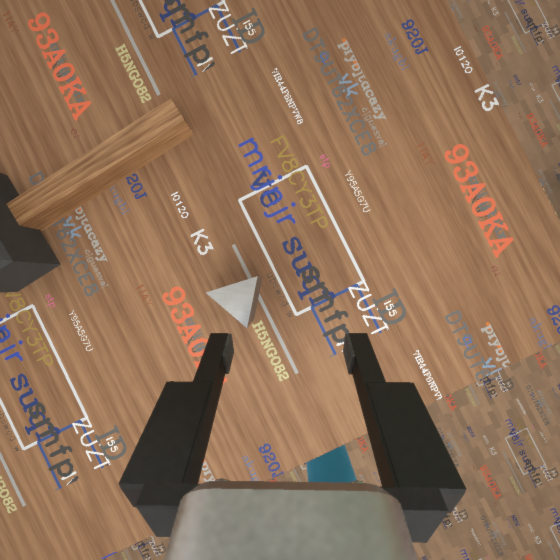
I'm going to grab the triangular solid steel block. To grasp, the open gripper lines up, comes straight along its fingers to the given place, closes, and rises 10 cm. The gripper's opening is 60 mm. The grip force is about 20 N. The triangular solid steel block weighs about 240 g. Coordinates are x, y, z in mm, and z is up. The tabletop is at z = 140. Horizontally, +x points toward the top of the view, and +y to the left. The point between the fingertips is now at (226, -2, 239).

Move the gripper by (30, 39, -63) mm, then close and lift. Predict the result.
It's held firmly, and lifts cleanly.
